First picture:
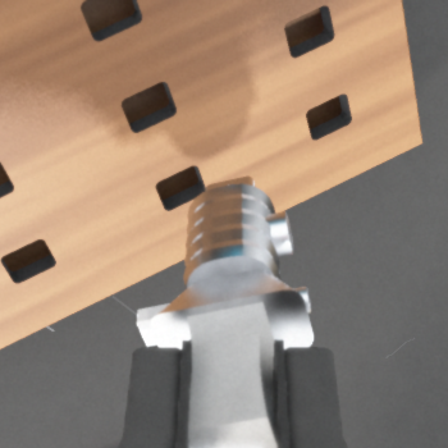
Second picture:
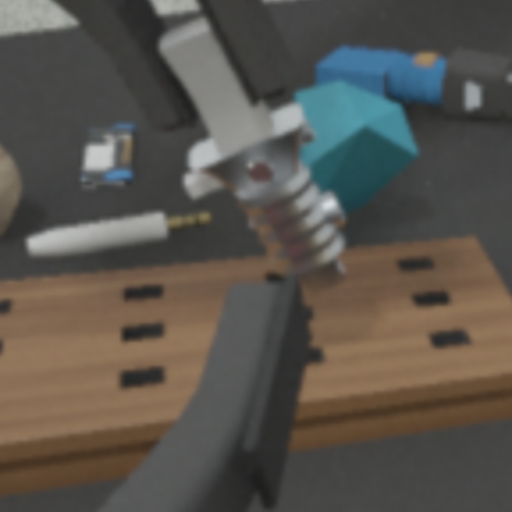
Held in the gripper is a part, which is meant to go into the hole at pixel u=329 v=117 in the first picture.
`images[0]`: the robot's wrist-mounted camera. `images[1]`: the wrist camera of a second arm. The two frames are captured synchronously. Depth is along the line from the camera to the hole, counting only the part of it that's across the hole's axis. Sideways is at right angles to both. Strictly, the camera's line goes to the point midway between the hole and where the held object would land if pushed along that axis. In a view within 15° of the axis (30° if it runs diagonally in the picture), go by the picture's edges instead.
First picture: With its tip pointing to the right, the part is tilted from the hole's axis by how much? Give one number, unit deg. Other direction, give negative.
19

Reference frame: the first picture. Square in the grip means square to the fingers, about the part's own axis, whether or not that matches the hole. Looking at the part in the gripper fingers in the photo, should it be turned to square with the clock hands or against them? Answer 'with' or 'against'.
with
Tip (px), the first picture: (232,194)
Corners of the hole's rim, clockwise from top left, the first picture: (304,111), (346,91), (352,122), (312,142)
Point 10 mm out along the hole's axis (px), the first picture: (350,136)
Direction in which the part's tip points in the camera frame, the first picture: [0.00, -0.71, 0.71]
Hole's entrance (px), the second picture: (449,338)
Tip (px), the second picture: (325,282)
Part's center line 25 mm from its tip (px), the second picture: (276,191)
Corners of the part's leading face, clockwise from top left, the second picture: (306,283), (342,268), (345,281), (309,297)
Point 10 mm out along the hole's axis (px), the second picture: (450,302)
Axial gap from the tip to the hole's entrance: 16.7 mm
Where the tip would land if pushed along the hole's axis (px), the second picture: (329,343)
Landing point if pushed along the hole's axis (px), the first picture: (203,158)

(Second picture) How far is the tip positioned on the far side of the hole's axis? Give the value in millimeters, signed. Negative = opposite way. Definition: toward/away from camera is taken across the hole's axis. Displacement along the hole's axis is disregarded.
-1.0
